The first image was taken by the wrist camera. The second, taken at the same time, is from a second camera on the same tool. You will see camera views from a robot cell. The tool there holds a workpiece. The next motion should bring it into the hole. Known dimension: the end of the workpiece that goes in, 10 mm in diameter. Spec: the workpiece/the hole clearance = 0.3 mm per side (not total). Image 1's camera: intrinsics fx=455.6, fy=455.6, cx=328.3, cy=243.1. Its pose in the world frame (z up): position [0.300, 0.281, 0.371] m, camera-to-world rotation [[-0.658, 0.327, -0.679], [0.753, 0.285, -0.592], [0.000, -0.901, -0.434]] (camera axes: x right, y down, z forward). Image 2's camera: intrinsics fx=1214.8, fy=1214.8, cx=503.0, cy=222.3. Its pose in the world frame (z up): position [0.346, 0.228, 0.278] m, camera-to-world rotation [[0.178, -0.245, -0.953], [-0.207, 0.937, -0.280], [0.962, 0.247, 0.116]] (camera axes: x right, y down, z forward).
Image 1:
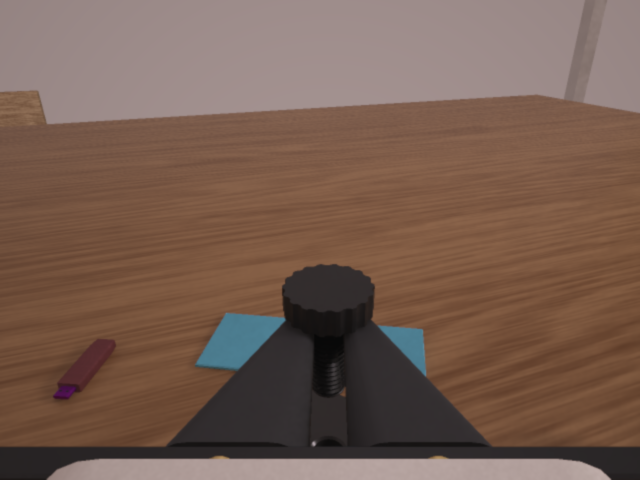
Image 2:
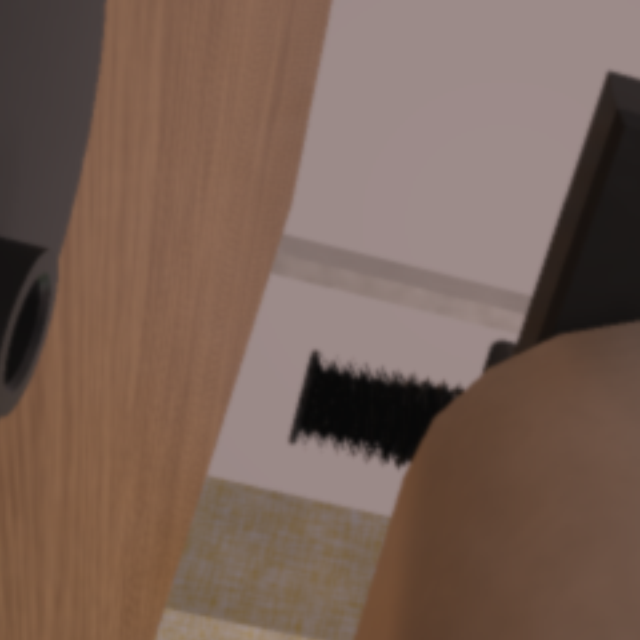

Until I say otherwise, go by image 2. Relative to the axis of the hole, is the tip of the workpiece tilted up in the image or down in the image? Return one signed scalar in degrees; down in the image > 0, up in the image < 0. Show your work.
Tip at [300, 396]
10 mm back along its center line: [397, 419]
If it were straight, that would be at [397, 419]
The difference has a component of 0.1 px down in the image
At about 10.1 px/mm, that's 0.1 / 10.1 = 0.0 mm
Its rear end leans asin(0.0 / 10) = 0° that way
=> 0
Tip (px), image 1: [328, 386]
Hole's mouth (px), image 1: [328, 451]
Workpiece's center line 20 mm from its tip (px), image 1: [328, 330]
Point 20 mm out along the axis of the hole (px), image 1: [328, 404]
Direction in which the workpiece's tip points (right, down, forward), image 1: [0.00, 0.90, 0.44]
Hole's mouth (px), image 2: [28, 332]
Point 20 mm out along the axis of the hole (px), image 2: [231, 380]
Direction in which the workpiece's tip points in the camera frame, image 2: [-0.96, -0.25, -0.11]
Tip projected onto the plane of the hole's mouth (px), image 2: [28, 332]
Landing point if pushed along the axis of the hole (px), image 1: [328, 451]
